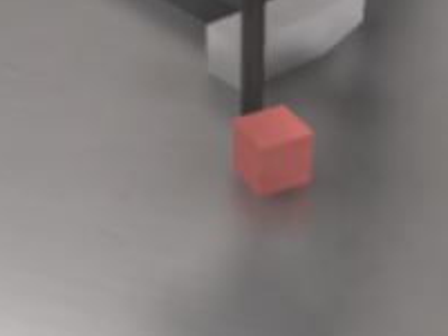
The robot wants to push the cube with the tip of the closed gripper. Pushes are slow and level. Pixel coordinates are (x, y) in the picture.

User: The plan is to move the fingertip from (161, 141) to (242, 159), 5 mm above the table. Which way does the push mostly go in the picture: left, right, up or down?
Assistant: right

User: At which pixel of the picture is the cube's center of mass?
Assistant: (271, 150)

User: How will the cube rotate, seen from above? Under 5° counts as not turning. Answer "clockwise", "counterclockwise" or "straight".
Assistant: straight
